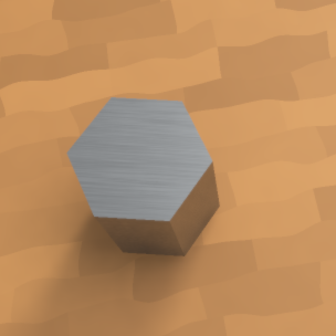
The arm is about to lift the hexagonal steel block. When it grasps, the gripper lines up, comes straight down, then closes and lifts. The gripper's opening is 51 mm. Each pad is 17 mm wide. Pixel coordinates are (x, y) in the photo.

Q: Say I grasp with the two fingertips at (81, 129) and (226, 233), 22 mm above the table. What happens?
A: It's held firmly, and lifts cleanly.
